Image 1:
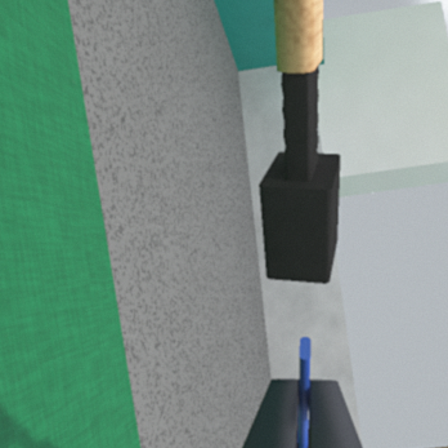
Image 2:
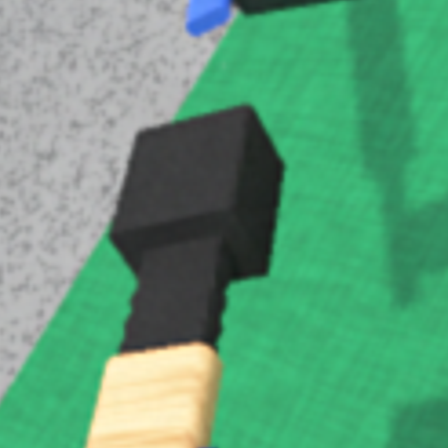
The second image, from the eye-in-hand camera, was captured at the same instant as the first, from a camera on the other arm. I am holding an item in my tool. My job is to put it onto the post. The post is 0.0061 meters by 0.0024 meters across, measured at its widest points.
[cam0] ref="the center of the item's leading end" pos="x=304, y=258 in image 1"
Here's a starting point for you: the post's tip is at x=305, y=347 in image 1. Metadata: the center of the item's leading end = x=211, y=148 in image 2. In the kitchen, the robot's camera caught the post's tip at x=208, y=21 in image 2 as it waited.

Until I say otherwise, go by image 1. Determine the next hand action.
Tilt the item's back end 7° to the near side, pivoting on its leading end. Twist it 8° counterclockwise, as seen from its back end. Move the item 0.5 mm right and 1.8 mm to the far side. Then slide it straight on.
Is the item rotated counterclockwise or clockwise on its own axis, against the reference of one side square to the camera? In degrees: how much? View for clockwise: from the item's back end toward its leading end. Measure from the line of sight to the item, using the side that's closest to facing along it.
10° clockwise
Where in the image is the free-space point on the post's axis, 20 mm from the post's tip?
x=306, y=277
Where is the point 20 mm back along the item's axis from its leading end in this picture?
x=302, y=137
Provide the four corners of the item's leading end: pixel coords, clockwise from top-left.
x=282, y=236, x=338, y=239, x=329, y=285, x=265, y=280
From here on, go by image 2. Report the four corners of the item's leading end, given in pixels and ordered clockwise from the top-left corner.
x=134, y=129, x=251, y=99, x=288, y=167, x=174, y=192
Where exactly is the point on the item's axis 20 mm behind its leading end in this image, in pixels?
x=181, y=289
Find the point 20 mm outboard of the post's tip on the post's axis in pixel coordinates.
x=198, y=119
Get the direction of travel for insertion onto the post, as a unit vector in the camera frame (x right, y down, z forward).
[0.10, -0.66, 0.74]
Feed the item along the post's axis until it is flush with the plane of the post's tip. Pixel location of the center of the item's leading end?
x=222, y=18
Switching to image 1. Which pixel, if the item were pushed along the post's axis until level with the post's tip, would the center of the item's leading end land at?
x=302, y=354
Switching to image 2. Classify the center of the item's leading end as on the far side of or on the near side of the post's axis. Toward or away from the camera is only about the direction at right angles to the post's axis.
Near side
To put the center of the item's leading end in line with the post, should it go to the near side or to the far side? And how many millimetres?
0.6 mm to the far side
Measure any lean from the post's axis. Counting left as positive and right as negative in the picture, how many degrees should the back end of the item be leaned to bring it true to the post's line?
-5°
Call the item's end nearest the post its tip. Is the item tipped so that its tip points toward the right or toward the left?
Its tip points toward the right.
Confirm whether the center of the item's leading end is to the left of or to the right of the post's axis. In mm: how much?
1.7 mm right
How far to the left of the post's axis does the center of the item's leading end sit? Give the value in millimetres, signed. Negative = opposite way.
-1.7
